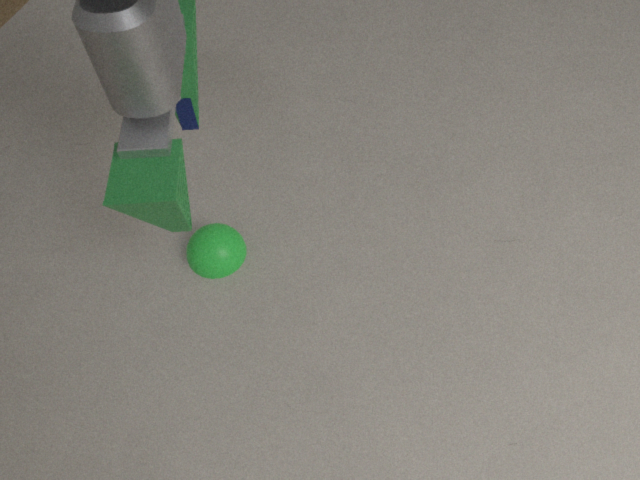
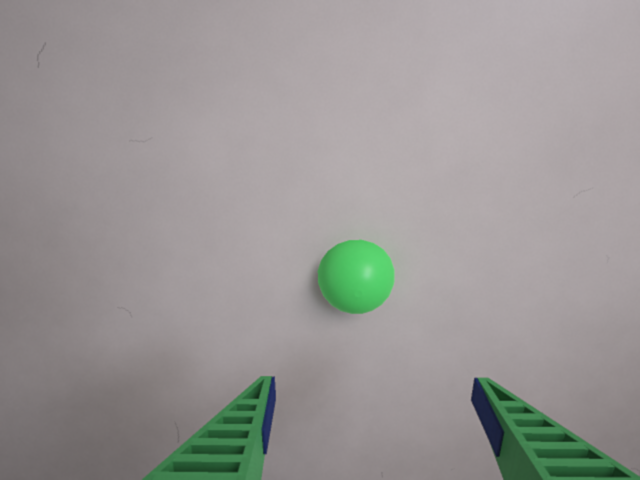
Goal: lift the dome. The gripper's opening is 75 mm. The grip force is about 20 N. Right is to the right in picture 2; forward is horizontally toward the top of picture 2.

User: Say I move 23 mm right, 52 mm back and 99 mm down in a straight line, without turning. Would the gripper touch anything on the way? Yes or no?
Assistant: Yes
